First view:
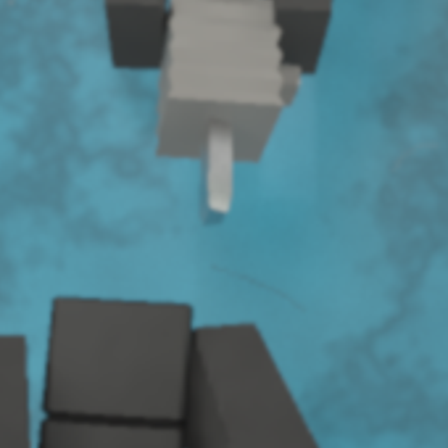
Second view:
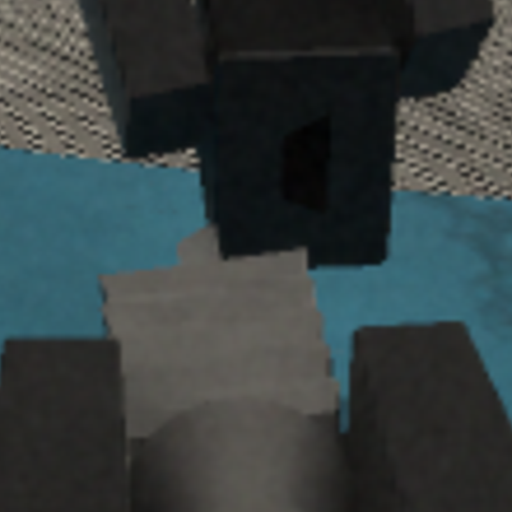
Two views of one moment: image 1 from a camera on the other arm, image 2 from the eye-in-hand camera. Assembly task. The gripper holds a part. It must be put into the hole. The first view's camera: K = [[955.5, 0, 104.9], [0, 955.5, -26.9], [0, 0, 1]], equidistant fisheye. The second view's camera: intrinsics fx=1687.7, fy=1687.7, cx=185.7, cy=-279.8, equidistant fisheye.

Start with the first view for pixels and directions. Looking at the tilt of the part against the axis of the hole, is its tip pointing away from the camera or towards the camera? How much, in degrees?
towards, 4°
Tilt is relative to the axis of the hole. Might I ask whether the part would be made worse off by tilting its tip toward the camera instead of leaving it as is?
Yes
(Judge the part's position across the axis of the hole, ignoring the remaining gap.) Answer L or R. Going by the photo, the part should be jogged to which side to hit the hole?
L
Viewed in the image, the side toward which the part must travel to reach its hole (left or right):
Left
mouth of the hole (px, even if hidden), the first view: [126, 319]
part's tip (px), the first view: [215, 217]
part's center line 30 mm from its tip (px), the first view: [216, 22]
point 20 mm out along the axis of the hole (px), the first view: [137, 170]
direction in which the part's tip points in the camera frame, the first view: [-0.06, 0.80, -0.59]
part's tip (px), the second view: [198, 258]
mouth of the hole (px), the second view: [305, 166]
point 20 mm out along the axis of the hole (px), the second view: [338, 290]
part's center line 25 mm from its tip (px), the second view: [231, 469]
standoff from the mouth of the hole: 14.0 mm
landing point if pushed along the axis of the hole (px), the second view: [186, 173]
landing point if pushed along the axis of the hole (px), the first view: [211, 323]
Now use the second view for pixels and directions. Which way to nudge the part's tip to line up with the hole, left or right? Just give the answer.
right
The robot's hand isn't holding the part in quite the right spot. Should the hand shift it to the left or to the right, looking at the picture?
It should shift it to the right.
